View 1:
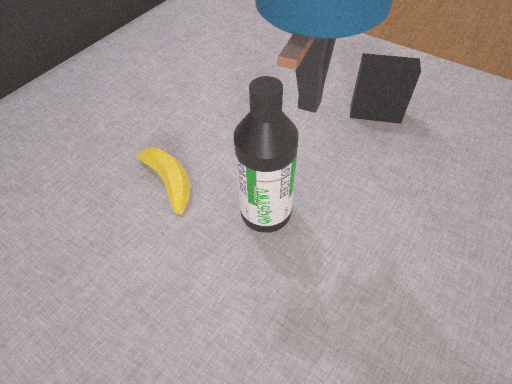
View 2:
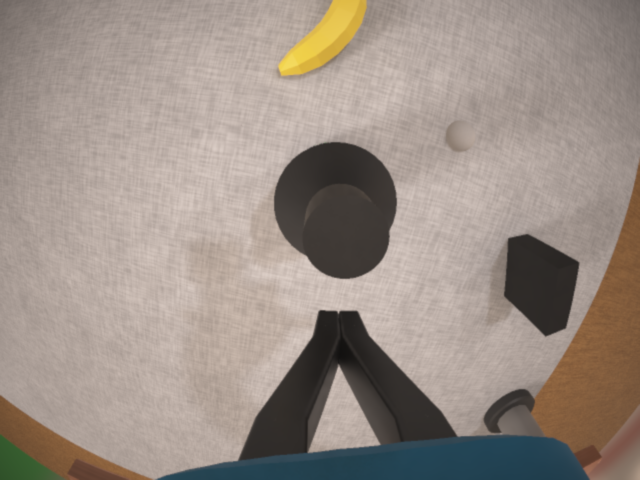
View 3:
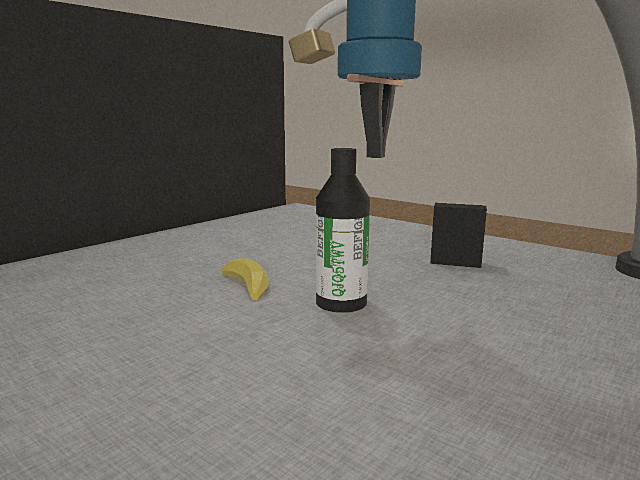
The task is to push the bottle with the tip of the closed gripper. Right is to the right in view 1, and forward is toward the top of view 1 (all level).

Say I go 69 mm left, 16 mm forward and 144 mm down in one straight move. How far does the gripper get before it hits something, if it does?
About 31 mm
